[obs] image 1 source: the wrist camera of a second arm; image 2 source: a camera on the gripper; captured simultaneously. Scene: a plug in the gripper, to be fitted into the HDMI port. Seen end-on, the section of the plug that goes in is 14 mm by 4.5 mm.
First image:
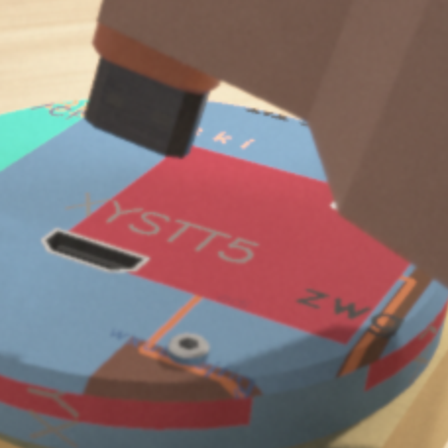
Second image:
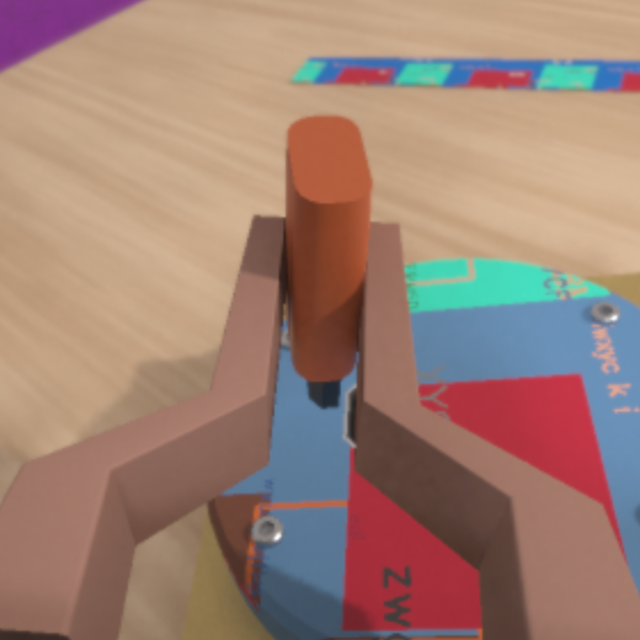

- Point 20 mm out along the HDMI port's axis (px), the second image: (344,334)
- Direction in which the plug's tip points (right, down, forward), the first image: [-0.28, 0.79, 0.55]
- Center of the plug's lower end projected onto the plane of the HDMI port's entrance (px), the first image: (129,280)
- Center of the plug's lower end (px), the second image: (318,371)
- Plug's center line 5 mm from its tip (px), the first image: (145,100)
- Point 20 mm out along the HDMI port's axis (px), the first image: (91,118)
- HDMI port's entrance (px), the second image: (362,413)

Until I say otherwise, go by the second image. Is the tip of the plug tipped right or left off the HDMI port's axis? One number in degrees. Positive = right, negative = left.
-9.9
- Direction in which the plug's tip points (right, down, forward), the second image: [-0.01, 0.69, 0.72]

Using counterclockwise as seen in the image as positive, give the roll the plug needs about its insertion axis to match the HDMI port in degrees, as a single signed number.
-10.5

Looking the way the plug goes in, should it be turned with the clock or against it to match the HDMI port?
With it
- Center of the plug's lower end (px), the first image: (133,138)
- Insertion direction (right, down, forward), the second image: [0.20, 0.80, 0.57]
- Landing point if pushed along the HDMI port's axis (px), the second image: (340,453)
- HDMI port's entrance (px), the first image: (90,252)

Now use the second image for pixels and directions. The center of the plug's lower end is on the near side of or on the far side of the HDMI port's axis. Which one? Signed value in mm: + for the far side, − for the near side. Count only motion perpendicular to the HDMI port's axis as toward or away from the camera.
-7.5

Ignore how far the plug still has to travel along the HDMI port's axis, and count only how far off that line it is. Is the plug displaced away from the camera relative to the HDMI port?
No

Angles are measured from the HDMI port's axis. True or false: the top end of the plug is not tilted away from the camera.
True

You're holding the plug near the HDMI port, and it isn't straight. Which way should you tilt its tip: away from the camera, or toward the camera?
toward

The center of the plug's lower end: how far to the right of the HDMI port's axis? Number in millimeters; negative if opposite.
-5.5

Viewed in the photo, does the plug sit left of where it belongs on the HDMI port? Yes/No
Yes

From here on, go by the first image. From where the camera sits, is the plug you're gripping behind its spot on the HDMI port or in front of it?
In front

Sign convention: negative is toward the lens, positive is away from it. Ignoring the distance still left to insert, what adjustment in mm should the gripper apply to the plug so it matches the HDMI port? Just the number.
7.5
